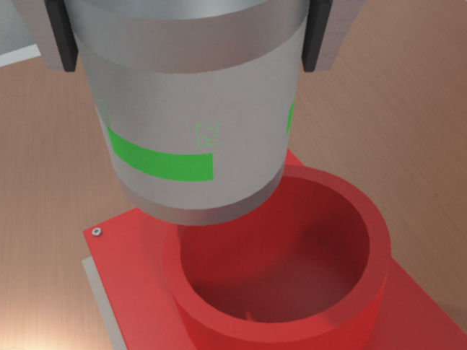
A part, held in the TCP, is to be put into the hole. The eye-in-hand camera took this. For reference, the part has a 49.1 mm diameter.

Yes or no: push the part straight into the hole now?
No. Tilt the part's top 7° to the left and 6° away from the viewer, pivoting on its bottom. Shift the part 17 mm to the right and 20 mm toward the viewer. Then slide it straight in.
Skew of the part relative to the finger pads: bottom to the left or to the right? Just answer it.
right
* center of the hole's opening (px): (271, 240)
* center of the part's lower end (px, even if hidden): (199, 162)
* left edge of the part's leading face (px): (123, 169)
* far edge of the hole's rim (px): (258, 177)
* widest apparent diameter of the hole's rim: 190 px
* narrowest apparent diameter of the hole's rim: 146 px
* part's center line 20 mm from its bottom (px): (195, 106)
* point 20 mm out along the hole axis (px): (267, 191)
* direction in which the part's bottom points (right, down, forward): [0.04, 0.53, 0.85]
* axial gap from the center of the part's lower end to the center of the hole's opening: 16 mm
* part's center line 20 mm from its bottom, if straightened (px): (186, 103)
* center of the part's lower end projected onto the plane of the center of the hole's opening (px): (208, 201)
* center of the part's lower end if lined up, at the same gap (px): (268, 201)
